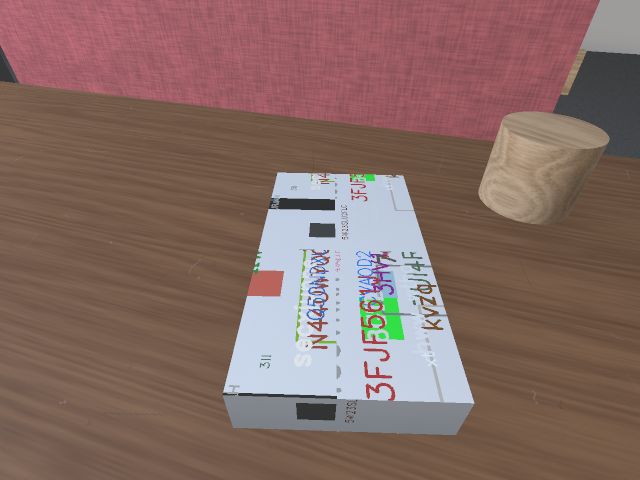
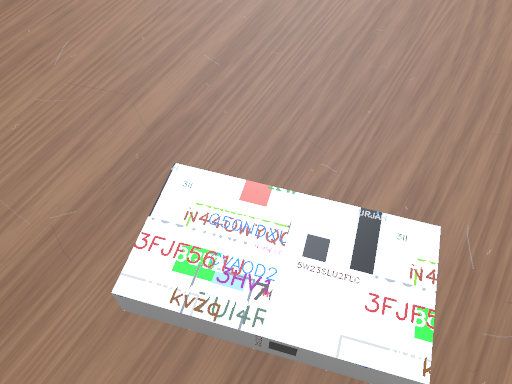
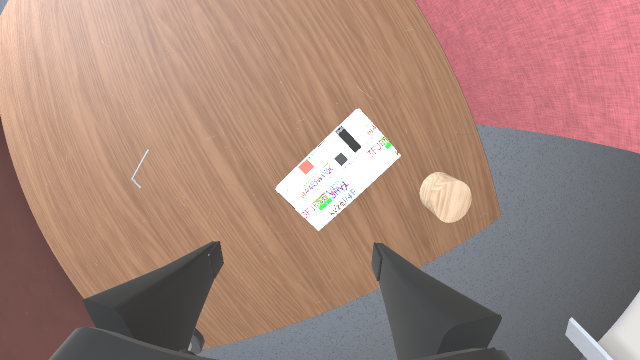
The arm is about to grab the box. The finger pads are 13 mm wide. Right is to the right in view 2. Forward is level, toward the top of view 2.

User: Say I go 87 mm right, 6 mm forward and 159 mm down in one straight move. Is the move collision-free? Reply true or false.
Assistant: true
